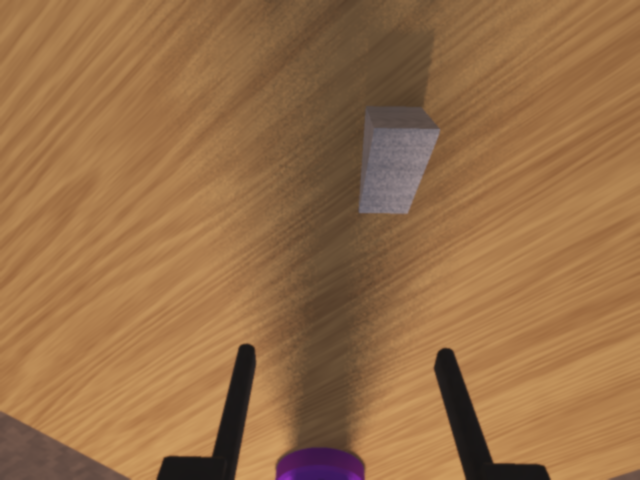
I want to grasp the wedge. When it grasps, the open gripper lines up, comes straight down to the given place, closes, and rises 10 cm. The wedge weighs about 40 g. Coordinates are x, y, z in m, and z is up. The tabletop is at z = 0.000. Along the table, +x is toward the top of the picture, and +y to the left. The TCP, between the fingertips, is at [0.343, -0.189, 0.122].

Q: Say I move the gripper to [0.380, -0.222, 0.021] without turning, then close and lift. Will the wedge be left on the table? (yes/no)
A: no

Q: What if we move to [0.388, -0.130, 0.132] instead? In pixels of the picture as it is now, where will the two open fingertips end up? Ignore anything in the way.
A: [31, 267] and [257, 272]
